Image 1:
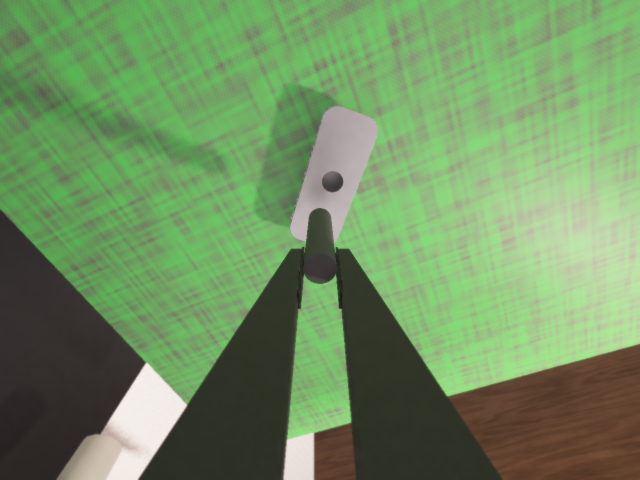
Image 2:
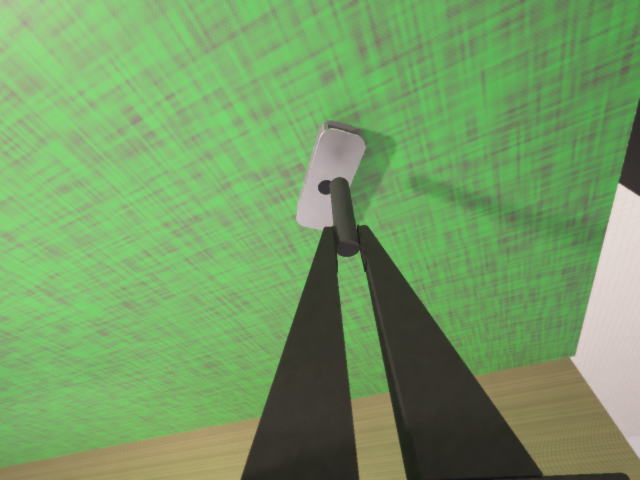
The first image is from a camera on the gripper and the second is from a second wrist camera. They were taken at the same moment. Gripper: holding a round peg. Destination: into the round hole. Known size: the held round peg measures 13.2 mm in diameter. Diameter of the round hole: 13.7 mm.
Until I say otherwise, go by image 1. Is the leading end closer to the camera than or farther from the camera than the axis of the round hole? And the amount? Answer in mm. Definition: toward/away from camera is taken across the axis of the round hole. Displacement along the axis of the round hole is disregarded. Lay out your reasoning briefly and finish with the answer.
Image 1: leading end at (319, 219), round hole at (332, 181)
Image 2: leading end at (339, 185), round hole at (326, 187)
Let g be the gap along the axis, d the offset away from image 1's camera, and s the offset to the right in image 1
s ≈ -9.7 mm
In image 1 it looks 19.2 mm out along the axis: 0.25 g + 0.96 d + 0.1 s = 19.2
In image 2 it looks -0.8 mm out along the axis: 0.52 g - 0.86 d + 0.05 s = -0.8
Solving: g = 23.9 mm, d = 14.8 mm
So: farther, 14.8 mm

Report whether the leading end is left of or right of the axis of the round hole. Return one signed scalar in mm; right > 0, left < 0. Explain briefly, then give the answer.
Leading end at (319, 219), round hole at (332, 181)
Gap along the axis ≈ 23.7 mm
Pushed straight in, it lands at (319, 205)
Its miss has a component of 15.1 px left
Scale that way ≈ 1.56 px/mm
Offset = 15.1 / 1.56 = 9.7 mm
So: -9.7

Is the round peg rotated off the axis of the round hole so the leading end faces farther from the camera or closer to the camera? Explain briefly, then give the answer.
Leading end at (319, 219)
50 mm back along its center line: (319, 256)
If it were straight, that would be at (321, 262)
The difference has a component of 5.3 px closer to the camera
At about 2.06 px/mm, that's 5.3 / 2.06 = 2.6 mm
Its tail end leans asin(2.6 / 50) = 3° that way, so its leading end points farther from the camera
So: farther

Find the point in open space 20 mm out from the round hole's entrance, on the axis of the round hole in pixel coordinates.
(334, 190)

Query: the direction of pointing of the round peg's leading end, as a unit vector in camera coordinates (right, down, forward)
[0.00, -0.39, 0.92]

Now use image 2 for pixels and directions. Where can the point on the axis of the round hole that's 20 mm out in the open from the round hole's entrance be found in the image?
(327, 201)

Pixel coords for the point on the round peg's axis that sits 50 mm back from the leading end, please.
(345, 234)

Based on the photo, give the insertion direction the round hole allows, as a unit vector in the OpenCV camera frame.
[-0.02, -0.66, 0.75]

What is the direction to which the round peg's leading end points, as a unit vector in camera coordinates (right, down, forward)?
[-0.03, -0.69, 0.72]

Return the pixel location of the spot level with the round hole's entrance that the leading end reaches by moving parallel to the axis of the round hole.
(337, 169)

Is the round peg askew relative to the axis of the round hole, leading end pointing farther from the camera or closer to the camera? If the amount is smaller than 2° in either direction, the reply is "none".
closer

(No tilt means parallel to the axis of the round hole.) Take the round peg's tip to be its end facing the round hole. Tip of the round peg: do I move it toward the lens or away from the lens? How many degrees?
Away from the lens, 3°
